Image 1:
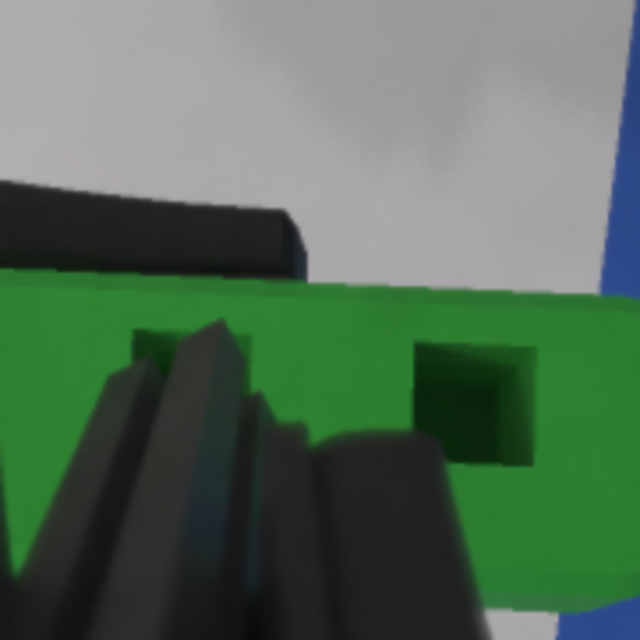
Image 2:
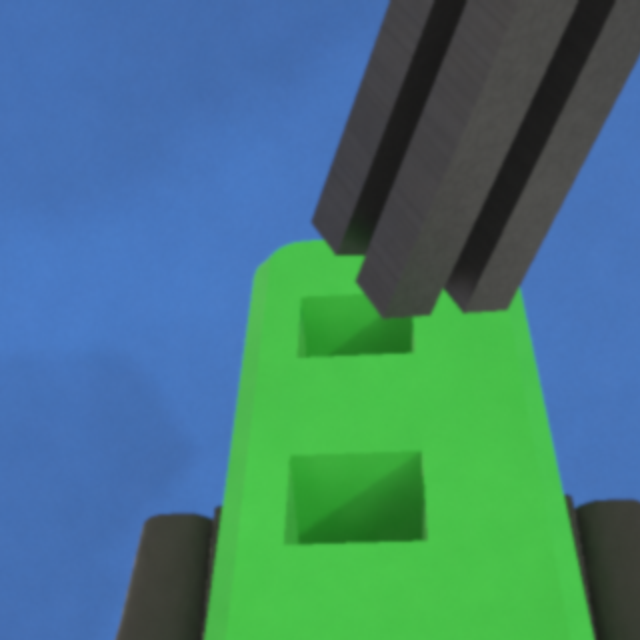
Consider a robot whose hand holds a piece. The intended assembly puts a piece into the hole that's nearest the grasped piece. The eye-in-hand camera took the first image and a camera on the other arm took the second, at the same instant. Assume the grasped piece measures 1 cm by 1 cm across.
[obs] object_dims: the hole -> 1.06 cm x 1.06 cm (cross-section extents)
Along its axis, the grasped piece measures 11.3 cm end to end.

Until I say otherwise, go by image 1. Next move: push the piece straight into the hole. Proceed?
Not yet. Swing the piece's tail end 4 degrees right and 21 degrees up in the image, pivoting on its tip. Roll it 30 degrees clockwise, as seen from its tail end. Move the piece 4.4 mm up in the image. Then guide it straight in.
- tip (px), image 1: (195, 403)
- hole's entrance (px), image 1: (189, 391)
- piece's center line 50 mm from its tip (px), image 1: (152, 592)
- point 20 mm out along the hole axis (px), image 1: (195, 346)
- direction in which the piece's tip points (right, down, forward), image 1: [0.12, -0.22, 0.97]
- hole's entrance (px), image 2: (355, 496)
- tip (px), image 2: (408, 266)
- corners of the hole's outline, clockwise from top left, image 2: (289, 455), (422, 450), (428, 541), (283, 545)
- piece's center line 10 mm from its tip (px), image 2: (467, 130)
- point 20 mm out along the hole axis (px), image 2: (341, 263)
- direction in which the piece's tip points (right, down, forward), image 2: [-0.30, 0.69, 0.66]
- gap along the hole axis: 19.5 mm
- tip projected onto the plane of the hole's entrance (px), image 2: (412, 492)
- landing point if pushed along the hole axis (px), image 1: (189, 440)
